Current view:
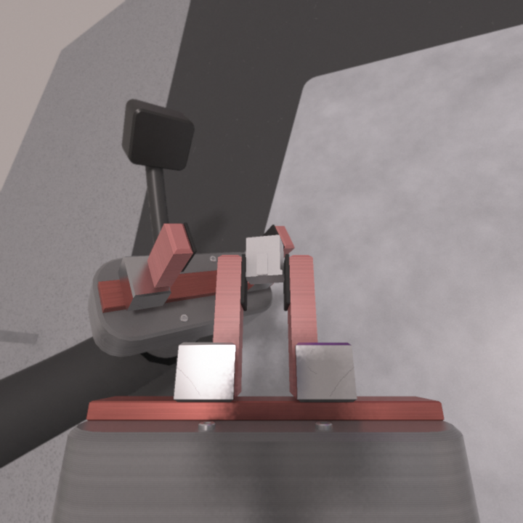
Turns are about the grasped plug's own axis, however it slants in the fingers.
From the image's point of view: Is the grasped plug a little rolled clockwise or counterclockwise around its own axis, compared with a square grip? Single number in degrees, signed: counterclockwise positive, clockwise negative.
12

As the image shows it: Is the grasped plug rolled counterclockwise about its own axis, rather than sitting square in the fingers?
Yes

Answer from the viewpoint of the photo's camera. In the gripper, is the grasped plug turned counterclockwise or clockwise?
Counterclockwise
